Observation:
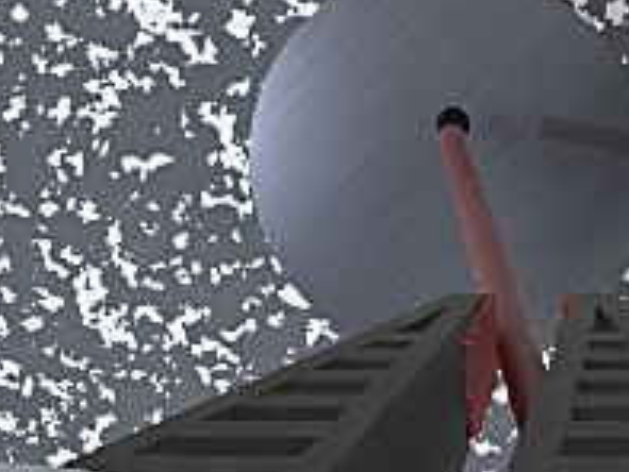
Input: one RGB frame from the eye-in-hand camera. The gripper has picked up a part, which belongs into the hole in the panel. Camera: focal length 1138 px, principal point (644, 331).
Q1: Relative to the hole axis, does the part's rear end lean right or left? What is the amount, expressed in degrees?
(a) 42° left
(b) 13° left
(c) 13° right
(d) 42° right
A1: c
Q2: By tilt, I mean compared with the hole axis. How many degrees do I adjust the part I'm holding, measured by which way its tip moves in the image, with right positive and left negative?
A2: 13°
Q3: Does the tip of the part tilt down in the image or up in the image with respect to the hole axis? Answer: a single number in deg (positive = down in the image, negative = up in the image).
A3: -10
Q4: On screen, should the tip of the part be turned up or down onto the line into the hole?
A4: down
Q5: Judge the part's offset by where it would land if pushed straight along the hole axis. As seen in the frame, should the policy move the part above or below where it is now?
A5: Above
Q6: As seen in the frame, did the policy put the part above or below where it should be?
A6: Below
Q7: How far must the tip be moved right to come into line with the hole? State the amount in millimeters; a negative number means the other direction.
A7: -4
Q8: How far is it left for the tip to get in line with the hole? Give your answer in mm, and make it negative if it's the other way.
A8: 4
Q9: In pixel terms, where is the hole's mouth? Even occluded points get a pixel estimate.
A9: (453, 123)
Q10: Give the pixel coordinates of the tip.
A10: (452, 136)
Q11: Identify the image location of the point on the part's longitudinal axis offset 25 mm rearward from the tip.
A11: (461, 169)
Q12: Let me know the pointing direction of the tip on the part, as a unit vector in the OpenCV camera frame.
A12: [-0.22, -0.39, 0.90]
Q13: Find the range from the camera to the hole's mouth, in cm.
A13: 26.1 cm
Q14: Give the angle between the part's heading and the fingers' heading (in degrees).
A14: 14
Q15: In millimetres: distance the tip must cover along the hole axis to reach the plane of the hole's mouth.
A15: Unclear from nearly end-on: about 6 to 33 mm. A look from the side would help.
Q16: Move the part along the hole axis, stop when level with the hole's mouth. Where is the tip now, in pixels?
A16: (473, 129)
